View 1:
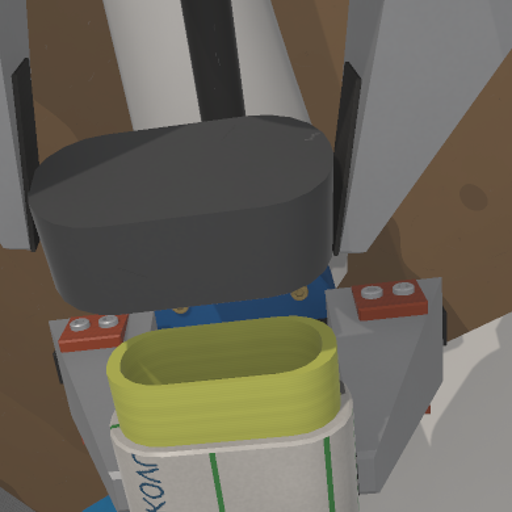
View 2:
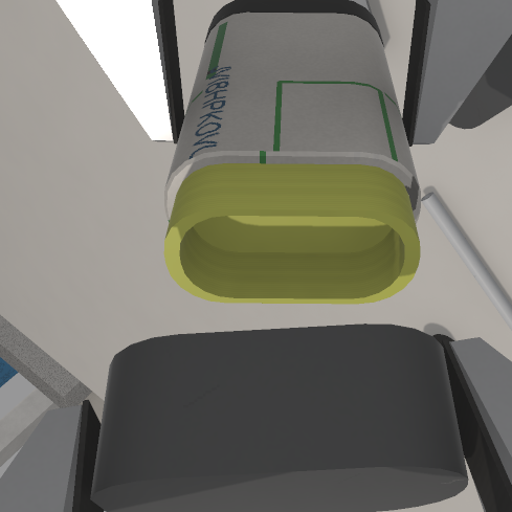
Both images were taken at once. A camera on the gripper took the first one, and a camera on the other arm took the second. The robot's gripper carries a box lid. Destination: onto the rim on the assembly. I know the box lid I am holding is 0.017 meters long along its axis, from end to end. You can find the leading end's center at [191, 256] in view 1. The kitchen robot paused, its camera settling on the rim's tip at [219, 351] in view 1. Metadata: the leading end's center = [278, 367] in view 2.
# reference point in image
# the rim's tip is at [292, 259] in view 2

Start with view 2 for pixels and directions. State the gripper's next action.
Tilt the box lid's back end 3 degrees left and 15 degrees closer to the camera, pivoting on its leading end. Twist it 3 degrees clockwise, as seen from its back end. Move the box lid 1.9 mm right and 2.0 mm closer to the camera. Then guide it straight on.
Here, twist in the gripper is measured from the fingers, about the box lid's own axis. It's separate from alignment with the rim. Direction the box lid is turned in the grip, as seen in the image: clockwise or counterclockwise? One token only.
counterclockwise
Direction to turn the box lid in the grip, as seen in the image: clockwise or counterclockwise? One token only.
clockwise
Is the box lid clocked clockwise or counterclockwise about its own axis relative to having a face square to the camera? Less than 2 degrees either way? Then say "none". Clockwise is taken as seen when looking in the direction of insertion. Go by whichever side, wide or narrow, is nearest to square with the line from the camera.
Counterclockwise
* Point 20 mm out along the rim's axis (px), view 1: [203, 251]
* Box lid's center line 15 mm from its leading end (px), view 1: [180, 180]
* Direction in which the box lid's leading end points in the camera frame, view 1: [0.13, 0.70, 0.70]
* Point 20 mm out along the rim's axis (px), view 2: [291, 357]
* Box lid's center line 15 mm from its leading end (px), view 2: [280, 478]
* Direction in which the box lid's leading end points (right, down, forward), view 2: [-0.04, -0.82, 0.58]
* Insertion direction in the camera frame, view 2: [0.00, -0.65, 0.76]
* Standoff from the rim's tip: 20.2 mm
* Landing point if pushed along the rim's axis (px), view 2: [281, 268]
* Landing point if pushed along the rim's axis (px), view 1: [208, 358]
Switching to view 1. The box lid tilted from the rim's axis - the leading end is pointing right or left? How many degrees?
Left, 1 degree
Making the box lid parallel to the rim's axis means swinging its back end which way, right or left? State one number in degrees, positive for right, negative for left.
-1
